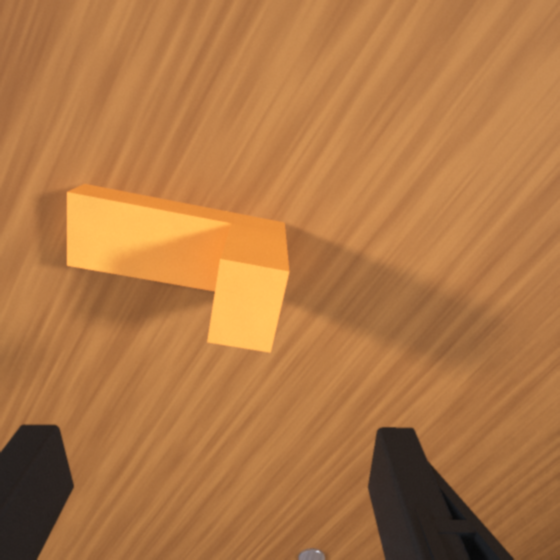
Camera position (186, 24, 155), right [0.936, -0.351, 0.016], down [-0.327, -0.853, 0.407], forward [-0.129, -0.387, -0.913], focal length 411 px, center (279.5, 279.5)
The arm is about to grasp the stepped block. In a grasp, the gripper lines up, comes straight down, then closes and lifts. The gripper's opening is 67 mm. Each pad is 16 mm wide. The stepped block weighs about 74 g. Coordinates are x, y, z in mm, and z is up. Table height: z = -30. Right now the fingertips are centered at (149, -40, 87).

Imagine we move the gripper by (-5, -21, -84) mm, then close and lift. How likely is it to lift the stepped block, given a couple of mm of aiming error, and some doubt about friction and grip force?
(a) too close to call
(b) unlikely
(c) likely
b
